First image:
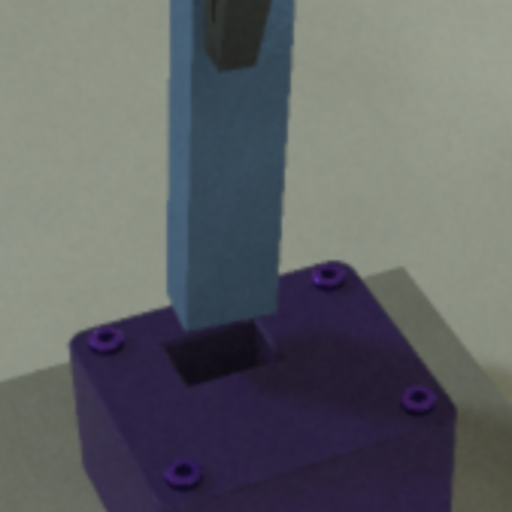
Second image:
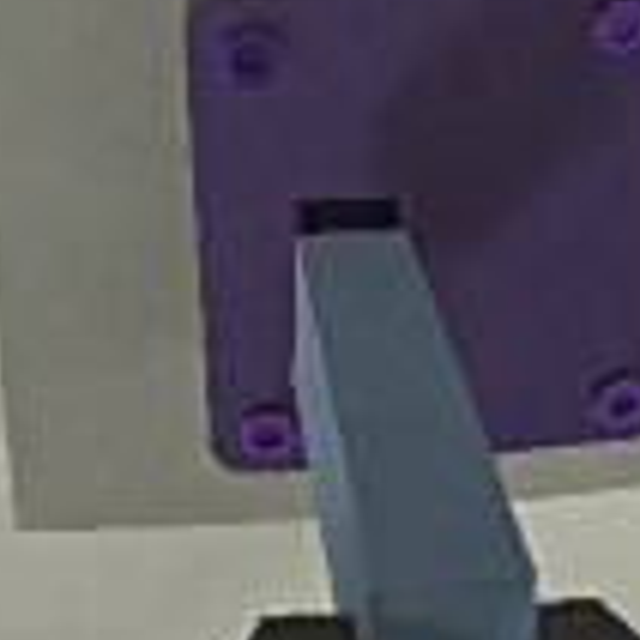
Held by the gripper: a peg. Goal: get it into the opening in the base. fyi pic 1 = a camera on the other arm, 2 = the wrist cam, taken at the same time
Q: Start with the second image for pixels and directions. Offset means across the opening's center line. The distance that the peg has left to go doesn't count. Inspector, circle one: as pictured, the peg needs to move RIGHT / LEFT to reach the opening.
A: Right

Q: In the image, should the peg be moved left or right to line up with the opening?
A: Right

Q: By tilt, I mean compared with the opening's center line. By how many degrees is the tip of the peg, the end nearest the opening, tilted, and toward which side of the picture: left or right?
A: 2° to the left

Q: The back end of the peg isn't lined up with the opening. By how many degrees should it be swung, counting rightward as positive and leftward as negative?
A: -2°

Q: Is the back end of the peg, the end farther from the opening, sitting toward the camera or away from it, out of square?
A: Toward the camera

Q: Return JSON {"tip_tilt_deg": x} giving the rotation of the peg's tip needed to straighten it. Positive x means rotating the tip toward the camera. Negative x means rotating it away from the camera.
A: {"tip_tilt_deg": 3}

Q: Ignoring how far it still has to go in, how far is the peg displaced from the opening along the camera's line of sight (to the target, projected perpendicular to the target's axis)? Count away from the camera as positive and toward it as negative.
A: -1 mm

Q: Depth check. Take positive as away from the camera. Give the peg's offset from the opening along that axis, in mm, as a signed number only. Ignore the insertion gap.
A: -1
